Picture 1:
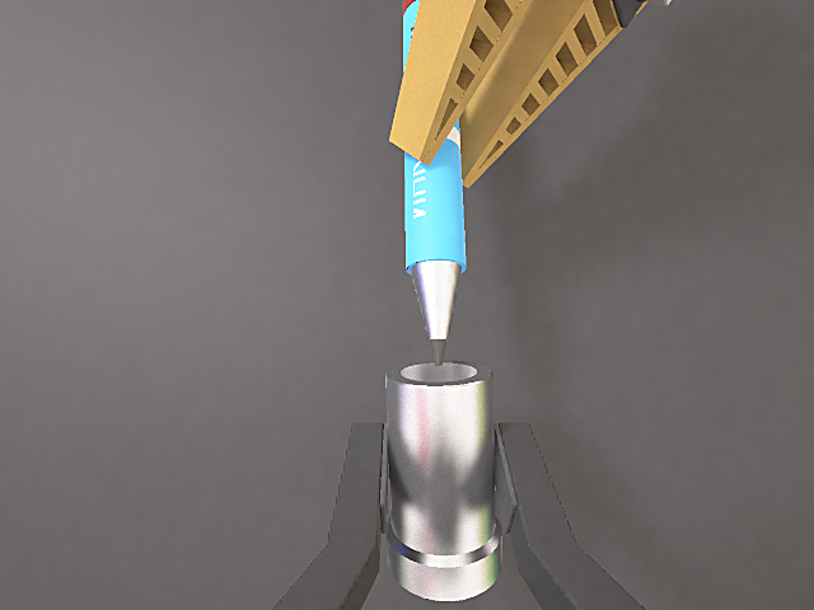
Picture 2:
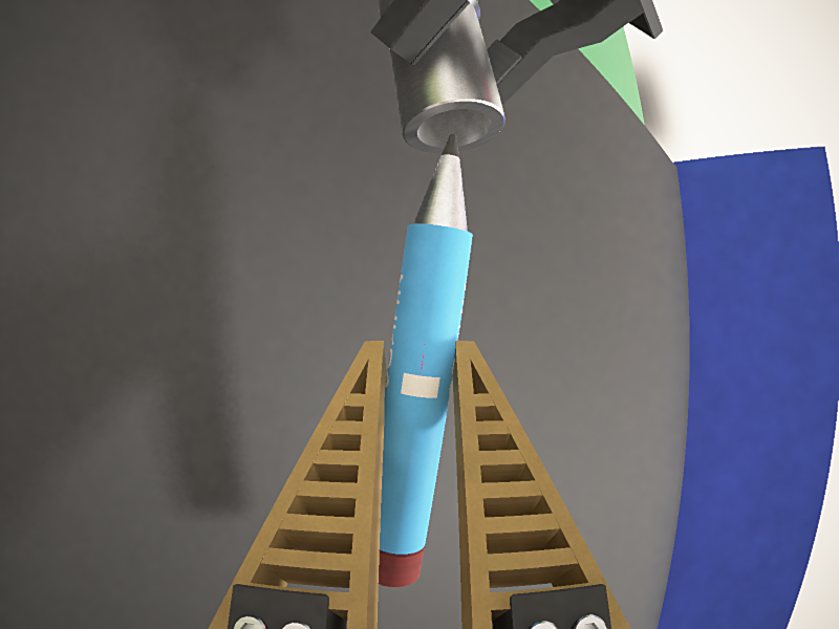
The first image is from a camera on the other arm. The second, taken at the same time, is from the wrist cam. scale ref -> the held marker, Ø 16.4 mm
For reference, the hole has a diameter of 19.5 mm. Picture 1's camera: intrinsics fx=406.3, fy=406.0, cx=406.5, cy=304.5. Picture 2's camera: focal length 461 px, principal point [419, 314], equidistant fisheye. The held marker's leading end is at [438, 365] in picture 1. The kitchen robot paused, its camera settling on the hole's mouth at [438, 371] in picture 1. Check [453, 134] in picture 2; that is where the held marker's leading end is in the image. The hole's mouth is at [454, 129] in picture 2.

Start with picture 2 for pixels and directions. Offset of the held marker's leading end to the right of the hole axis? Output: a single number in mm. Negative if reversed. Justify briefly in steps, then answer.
Leading end at [453, 134], hole at [454, 129]
Gap along the axis ≈ 1.5 mm
Pushed straight in, it lands at [452, 130]
Its miss has a component of 2.2 px to the left
Scale that way ≈ 3.83 px/mm
Offset = 2.2 / 3.83 = 0.6 mm
Answer: -0.6
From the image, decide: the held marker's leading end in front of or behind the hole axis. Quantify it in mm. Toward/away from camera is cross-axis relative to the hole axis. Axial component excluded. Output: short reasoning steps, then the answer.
Picture 2: leading end at [453, 134], hole at [454, 129]
Picture 1: leading end at [438, 365], hole at [438, 371]
Let g be the gap along the axis, d the offset away from picture 2's camera, and s the offset to the right in picture 2
s ≈ -0.6 mm
In picture 2 it looks 1.4 mm out along the axis: 0.86 g + 0.5 d = 1.4
In picture 1 it looks 0.2 mm across the axis (right is positive): -0.91 d - 0.41 s = 0.2
Solving: g = 1.6 mm, d = 0.1 mm
Answer: 0.1 mm behind
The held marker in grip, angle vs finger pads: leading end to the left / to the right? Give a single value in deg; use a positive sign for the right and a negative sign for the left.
8
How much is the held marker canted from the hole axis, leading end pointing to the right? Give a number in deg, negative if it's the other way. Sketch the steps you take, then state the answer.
Leading end at [453, 134]
50 mm back along its center line: [426, 326]
If it were straight, that would be at [486, 325]
The difference has a component of 61.2 px to the left
At about 4.15 px/mm, that's 61.2 / 4.15 = 14.7 mm
Its rear end leans asin(14.7 / 50) = 17° that way, so its leading end points to the right
Answer: 17
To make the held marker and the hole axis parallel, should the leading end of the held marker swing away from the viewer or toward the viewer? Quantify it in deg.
8 degrees away
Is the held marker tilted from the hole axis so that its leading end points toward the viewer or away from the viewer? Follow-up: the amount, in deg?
8 degrees toward
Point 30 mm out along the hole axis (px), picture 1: [434, 253]
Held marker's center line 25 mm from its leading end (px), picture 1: [436, 272]
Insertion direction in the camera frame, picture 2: [-0.13, -0.98, 0.14]
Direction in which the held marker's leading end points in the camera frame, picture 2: [0.14, -0.99, -0.04]
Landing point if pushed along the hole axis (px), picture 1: [439, 370]
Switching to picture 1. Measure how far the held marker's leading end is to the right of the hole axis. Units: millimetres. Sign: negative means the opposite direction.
0.2
